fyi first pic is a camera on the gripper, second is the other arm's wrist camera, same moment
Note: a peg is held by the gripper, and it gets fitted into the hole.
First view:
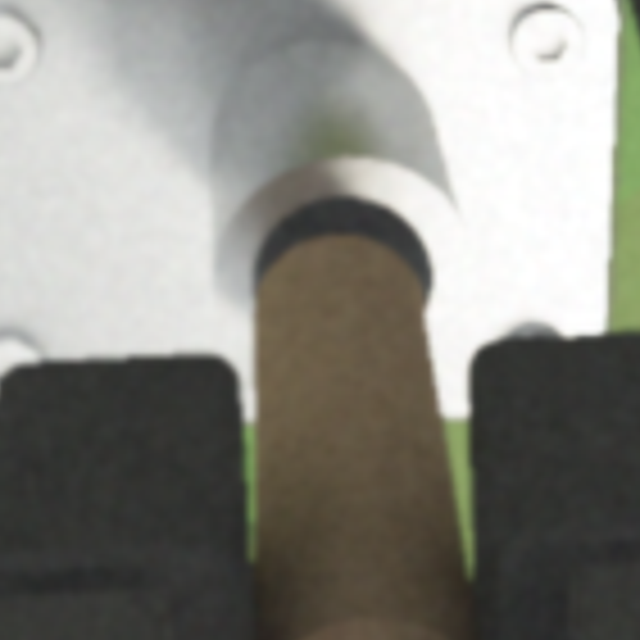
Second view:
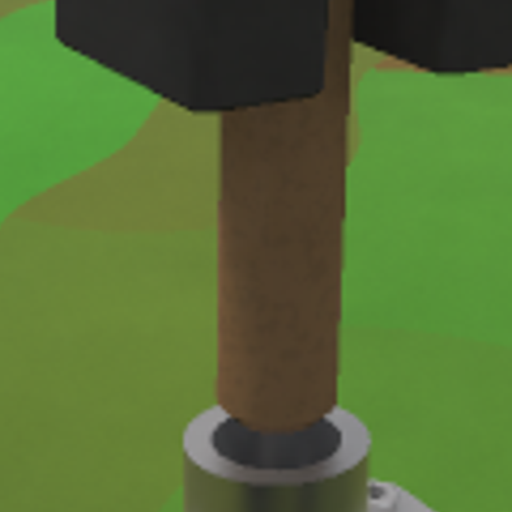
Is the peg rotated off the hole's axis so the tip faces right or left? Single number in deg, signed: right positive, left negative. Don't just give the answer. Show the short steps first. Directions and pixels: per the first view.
Tip at (338, 305)
30 mm back along its center line: (361, 578)
If it were straight, that would be at (375, 583)
The difference has a component of 13.5 px left
At about 21.41 px/mm, that's 13.5 / 21.41 = 0.6 mm
Its back end leans asin(0.6 / 30) = 1° that way, so its tip points right
Final answer: +1

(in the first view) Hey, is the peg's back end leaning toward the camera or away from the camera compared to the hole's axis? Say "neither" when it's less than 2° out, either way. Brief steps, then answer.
Tip at (338, 305)
30 mm back along its center line: (361, 578)
If it were straight, that would be at (375, 583)
The difference has a component of 6.7 px toward the camera
At about 19.01 px/mm, that's 6.7 / 19.01 = 0.4 mm
Its back end leans asin(0.4 / 30) = 1° that way, so its tip points away from the camera
Final answer: neither
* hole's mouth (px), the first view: (343, 281)
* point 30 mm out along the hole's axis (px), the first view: (381, 548)
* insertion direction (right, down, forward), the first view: [-0.05, -0.26, 0.96]
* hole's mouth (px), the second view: (276, 438)
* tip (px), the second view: (276, 413)
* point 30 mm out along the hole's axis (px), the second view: (276, 90)
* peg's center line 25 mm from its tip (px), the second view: (283, 126)
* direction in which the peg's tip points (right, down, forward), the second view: [-0.03, 0.94, 0.34]
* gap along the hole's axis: 1.9 mm
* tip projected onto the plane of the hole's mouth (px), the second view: (276, 433)
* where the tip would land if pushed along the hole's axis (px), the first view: (336, 291)

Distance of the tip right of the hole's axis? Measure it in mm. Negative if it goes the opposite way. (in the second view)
0.0

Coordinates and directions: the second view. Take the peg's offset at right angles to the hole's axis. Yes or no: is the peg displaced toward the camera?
No

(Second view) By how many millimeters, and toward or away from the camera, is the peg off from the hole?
0.8 mm away from the camera.

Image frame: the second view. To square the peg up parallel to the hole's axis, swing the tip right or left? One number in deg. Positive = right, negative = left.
+1
